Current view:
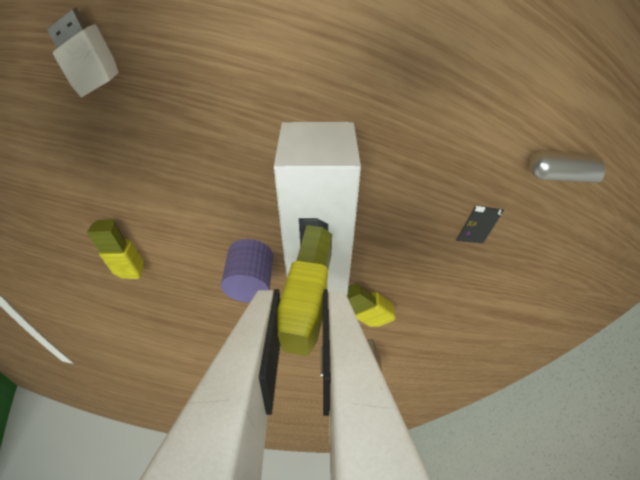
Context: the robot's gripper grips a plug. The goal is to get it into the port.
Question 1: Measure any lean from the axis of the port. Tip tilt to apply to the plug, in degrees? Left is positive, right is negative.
+11°
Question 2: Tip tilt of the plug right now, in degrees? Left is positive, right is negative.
-11°
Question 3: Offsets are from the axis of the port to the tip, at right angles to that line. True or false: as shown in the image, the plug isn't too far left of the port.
True
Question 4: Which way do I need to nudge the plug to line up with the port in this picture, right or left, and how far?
Left, 2 mm
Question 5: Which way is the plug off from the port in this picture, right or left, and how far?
Right, 2 mm
